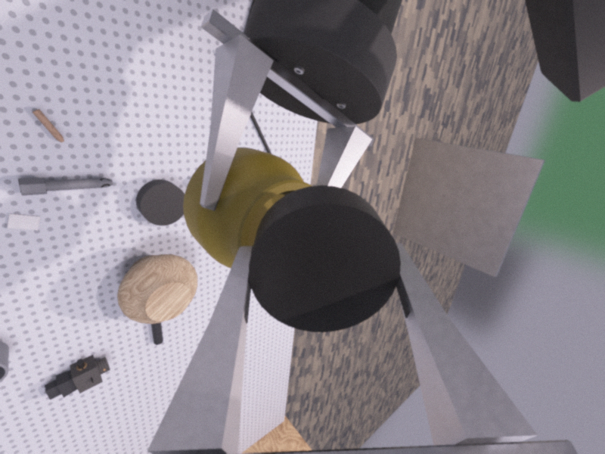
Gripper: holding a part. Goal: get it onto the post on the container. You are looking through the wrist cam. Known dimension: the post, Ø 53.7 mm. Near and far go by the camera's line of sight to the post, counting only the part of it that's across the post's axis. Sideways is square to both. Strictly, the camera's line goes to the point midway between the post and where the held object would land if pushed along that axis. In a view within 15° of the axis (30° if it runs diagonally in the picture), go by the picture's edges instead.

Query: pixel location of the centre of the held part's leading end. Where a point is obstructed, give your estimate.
[320, 247]
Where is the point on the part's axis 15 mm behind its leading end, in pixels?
[323, 265]
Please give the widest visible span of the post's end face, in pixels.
103
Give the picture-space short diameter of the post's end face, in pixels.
78
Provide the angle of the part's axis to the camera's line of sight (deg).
30
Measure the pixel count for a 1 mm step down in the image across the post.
2.0
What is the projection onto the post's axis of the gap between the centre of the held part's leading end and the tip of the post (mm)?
21.8
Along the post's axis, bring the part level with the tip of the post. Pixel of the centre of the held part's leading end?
[292, 231]
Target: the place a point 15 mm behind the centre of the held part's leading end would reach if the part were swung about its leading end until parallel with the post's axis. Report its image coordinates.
[342, 261]
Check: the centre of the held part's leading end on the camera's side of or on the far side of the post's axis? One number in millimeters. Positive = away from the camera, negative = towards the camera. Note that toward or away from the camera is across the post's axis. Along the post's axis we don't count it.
2.2
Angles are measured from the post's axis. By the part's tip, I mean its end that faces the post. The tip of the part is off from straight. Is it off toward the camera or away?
away
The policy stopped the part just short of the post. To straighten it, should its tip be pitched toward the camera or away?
Its tip should be pitched toward the camera.
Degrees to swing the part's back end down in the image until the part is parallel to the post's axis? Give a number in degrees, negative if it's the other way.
-22
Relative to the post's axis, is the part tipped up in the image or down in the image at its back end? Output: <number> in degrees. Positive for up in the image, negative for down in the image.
-22
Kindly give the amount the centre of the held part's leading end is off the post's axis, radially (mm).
3.0
